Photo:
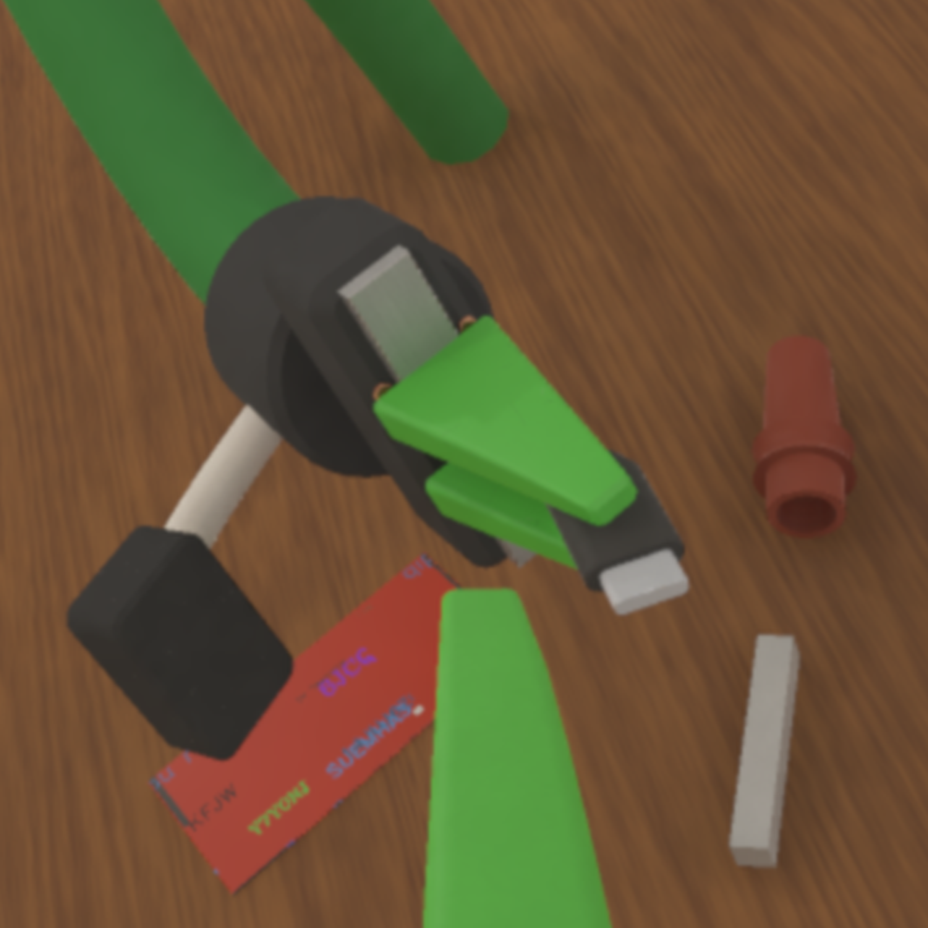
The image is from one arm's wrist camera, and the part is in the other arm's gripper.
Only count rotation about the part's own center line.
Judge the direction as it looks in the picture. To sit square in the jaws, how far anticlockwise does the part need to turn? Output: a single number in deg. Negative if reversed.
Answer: 16
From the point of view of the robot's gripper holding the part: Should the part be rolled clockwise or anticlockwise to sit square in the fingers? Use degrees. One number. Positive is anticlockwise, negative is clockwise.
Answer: -16
